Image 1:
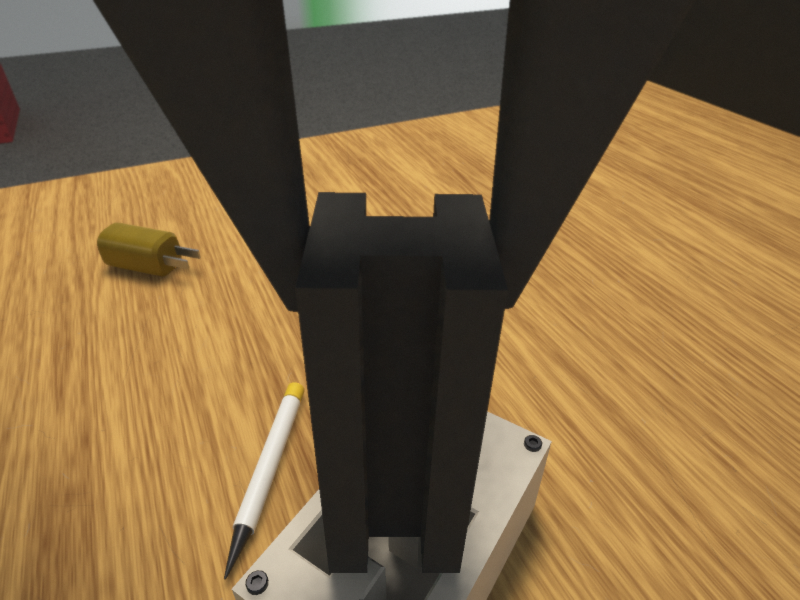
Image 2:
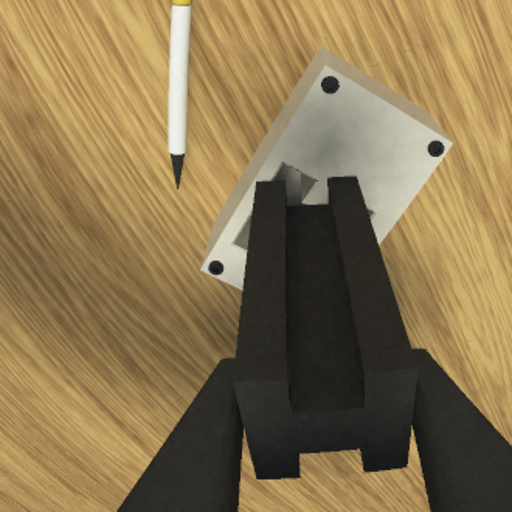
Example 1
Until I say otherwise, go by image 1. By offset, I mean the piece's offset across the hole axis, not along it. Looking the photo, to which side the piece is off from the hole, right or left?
Right
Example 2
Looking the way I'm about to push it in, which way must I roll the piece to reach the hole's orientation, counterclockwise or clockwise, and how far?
Clockwise, 34°.
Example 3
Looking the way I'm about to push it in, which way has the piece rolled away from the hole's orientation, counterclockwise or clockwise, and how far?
Counterclockwise, 34°.
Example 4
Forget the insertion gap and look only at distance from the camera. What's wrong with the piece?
Too far from the camera.
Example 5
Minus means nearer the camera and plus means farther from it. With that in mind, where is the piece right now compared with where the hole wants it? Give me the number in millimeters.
+4.4 mm
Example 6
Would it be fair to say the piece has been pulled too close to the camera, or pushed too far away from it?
pushed
